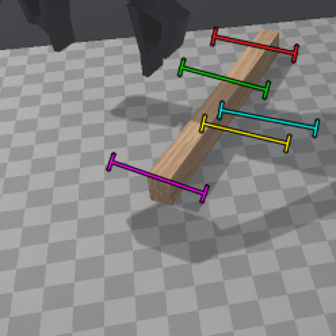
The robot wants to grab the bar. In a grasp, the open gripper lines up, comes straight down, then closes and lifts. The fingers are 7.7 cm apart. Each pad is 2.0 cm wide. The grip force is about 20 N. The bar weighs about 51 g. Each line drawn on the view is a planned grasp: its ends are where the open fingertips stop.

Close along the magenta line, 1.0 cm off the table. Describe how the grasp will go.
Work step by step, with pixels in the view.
Open fingertips: (111, 161) and (204, 193)
Way in: clear.
The fingers overlap it by 1.3 cm from their tips.
Width at the pads: 1.6 cm
Once gripped, the pads press on it head-on.
Weight: about 51 g
Center of mass: (224, 103), 9.7 cm horizontally from the middle of where it's gripped
The pads can hold that.
Answer: It's held firmly, and lifts cleanly.
